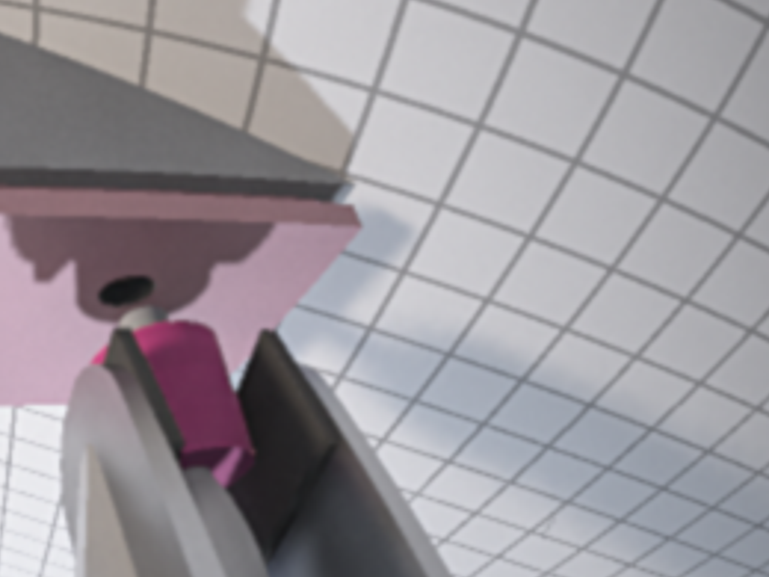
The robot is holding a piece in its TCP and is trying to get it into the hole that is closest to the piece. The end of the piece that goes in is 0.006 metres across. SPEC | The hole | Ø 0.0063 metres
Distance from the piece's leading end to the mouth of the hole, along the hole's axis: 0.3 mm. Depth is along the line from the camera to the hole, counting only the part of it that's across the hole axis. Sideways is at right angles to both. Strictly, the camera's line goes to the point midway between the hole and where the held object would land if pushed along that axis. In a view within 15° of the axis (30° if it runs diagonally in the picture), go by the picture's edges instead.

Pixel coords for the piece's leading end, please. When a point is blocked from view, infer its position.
(142, 320)
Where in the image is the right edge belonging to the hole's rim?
(154, 284)
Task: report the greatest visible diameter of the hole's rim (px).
56
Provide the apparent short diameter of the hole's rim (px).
28
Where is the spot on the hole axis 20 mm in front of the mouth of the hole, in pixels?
(164, 464)
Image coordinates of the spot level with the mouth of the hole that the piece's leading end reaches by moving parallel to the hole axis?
(142, 317)
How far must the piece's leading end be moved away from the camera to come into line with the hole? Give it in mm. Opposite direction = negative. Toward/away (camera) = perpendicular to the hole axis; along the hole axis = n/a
-7.0
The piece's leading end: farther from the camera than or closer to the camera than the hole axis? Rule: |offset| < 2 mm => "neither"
farther
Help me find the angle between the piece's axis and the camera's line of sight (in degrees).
61
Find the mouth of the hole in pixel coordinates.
(126, 291)
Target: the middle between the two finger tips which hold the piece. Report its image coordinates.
(170, 398)
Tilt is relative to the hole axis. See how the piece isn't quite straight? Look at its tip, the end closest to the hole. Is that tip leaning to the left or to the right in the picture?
Left
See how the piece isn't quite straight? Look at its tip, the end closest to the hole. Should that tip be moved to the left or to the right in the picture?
Right
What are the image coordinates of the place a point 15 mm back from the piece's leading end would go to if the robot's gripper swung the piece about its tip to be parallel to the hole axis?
(169, 441)
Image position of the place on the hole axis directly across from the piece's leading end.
(127, 294)
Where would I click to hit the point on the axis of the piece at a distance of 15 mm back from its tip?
(175, 437)
